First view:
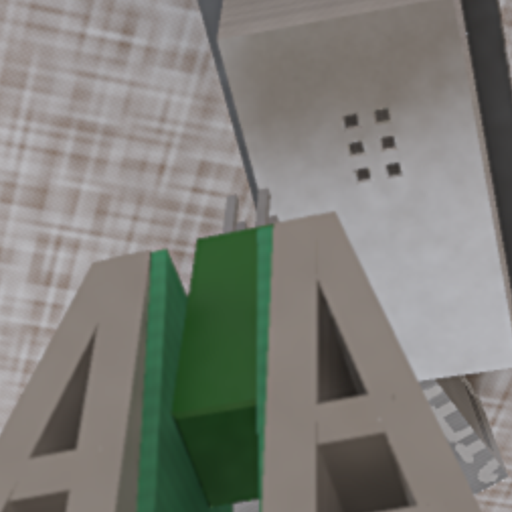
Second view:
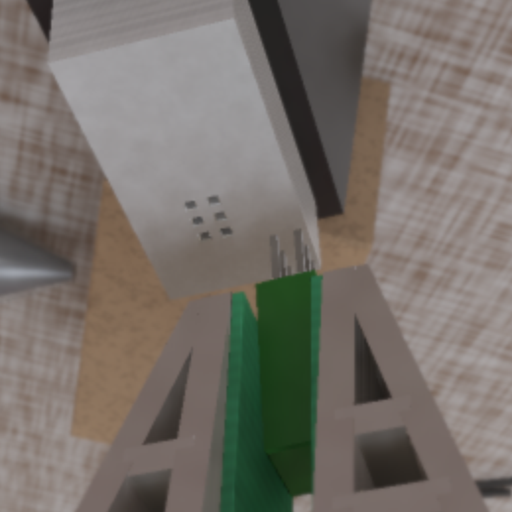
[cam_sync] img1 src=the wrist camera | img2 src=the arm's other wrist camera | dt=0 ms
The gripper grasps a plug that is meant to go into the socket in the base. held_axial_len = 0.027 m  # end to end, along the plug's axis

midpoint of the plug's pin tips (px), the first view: (257, 222)
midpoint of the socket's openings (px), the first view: (372, 146)
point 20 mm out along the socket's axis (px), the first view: (370, 298)
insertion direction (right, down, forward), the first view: [0.07, -0.63, 0.77]
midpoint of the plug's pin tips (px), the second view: (293, 250)
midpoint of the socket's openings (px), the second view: (209, 219)
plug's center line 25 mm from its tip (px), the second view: (308, 453)
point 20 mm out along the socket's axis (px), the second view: (212, 366)
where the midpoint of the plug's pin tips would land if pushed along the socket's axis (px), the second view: (289, 198)
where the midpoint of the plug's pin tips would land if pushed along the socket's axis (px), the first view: (263, 170)
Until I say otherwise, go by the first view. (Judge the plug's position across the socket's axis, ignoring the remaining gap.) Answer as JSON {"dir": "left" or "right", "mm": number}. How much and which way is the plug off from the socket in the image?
{"dir": "left", "mm": 9}
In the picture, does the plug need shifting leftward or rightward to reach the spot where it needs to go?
It needs shifting rightward.
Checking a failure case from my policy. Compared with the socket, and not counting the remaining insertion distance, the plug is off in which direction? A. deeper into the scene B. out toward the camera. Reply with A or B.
A
